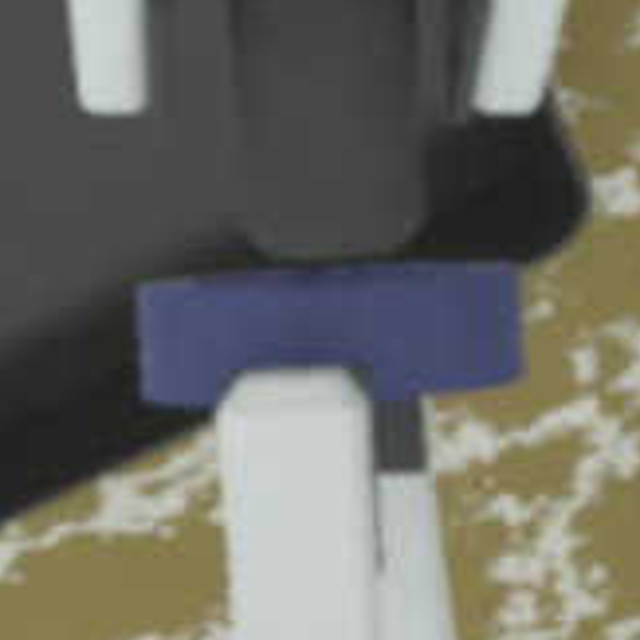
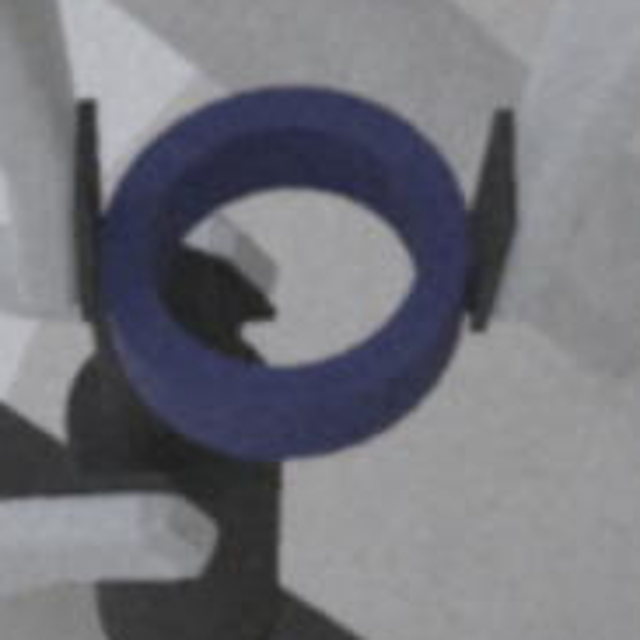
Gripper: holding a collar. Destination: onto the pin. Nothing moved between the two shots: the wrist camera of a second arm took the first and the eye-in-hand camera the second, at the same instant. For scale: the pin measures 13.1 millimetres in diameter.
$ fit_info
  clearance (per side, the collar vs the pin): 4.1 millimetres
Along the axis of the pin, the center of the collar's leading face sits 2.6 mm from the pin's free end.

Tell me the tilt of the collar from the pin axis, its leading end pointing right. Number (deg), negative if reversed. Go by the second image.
+4

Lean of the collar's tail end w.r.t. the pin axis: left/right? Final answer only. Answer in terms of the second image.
left

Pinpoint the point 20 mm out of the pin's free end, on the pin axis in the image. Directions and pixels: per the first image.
(351, 525)

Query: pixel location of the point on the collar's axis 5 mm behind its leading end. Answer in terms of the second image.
(284, 268)

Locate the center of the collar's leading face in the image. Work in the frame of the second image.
(287, 302)

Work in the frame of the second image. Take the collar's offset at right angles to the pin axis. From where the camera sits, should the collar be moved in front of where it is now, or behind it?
behind

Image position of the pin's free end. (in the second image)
(164, 295)

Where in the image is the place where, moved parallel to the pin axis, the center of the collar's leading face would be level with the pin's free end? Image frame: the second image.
(287, 319)

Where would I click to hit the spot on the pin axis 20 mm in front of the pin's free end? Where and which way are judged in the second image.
(152, 149)

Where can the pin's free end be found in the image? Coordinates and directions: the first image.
(335, 252)

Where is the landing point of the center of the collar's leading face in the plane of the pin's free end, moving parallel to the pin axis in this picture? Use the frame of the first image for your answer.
(326, 240)

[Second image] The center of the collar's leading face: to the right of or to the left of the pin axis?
right

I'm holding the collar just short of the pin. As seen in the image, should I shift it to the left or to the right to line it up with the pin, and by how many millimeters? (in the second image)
To the left, 10.2 mm

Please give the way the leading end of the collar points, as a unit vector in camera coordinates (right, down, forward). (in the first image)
[-0.06, -0.98, -0.17]

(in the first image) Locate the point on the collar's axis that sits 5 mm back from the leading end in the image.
(331, 340)

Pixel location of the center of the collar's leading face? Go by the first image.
(328, 274)

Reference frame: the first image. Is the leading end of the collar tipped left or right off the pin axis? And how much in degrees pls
right, 1°
